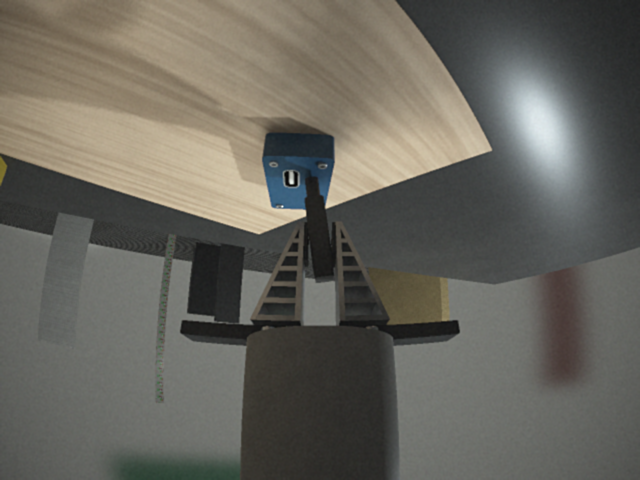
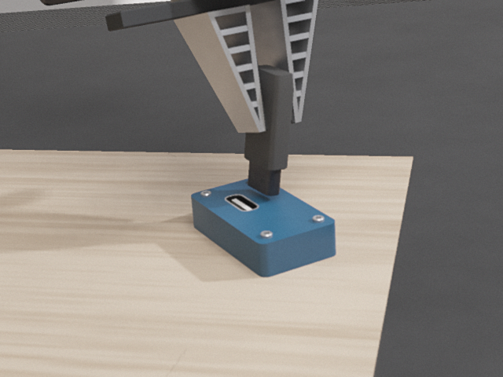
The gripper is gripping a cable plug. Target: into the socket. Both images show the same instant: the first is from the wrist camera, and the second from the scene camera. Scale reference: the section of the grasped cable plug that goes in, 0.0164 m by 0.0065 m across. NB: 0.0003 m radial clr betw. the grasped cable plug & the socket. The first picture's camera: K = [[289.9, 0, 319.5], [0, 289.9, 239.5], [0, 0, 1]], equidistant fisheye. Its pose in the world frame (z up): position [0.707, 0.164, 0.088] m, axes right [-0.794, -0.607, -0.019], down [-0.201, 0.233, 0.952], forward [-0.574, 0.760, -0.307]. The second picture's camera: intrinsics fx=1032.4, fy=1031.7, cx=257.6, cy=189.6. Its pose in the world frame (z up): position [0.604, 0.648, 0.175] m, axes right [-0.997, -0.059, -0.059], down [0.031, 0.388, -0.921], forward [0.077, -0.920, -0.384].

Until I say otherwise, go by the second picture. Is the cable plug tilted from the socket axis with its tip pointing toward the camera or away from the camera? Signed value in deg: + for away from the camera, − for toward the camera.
-4
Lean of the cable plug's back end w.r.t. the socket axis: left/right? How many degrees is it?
Right, 8°
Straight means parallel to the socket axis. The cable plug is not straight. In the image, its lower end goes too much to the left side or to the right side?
left
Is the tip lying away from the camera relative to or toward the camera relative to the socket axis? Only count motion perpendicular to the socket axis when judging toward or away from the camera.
Away
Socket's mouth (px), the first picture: (291, 179)
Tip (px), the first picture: (311, 184)
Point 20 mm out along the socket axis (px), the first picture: (288, 215)
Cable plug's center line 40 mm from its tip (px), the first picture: (321, 261)
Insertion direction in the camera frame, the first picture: [0.02, -0.95, 0.31]
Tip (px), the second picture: (263, 189)
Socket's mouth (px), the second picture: (241, 202)
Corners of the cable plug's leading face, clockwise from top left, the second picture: (245, 184), (258, 182), (281, 194), (268, 197)
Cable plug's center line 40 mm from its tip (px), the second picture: (270, 91)
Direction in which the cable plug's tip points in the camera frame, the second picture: [-0.07, 0.94, 0.32]
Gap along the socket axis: 0.0027 m
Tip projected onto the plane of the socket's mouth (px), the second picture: (263, 195)
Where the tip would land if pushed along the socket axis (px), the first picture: (311, 179)
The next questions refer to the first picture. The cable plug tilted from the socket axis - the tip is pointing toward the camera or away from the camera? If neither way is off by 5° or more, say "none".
none
